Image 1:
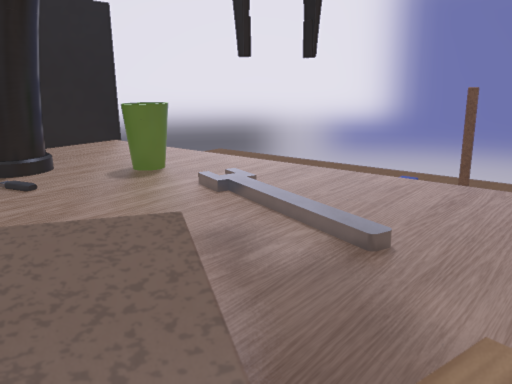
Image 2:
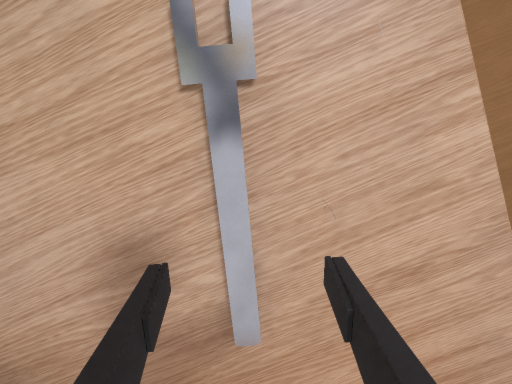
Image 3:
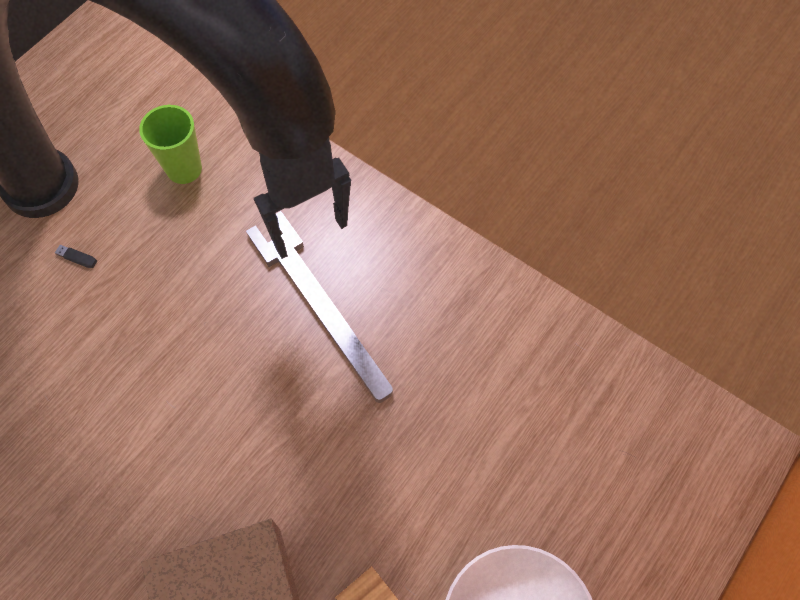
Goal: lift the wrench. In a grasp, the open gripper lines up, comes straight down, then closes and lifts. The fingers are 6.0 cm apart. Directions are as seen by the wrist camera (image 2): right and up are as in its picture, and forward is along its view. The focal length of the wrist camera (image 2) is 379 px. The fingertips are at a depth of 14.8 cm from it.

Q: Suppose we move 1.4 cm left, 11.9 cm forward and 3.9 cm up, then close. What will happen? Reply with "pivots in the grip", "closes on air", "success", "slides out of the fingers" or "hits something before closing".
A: success

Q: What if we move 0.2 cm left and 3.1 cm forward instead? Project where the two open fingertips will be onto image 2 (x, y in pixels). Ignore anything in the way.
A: [181, 261] and [308, 256]

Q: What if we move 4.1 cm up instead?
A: [169, 169] and [323, 164]

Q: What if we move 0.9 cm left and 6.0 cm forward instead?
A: [177, 252] and [287, 247]

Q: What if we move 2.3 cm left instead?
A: [109, 276] and [264, 270]

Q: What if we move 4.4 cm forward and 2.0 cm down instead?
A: [189, 297] and [308, 292]
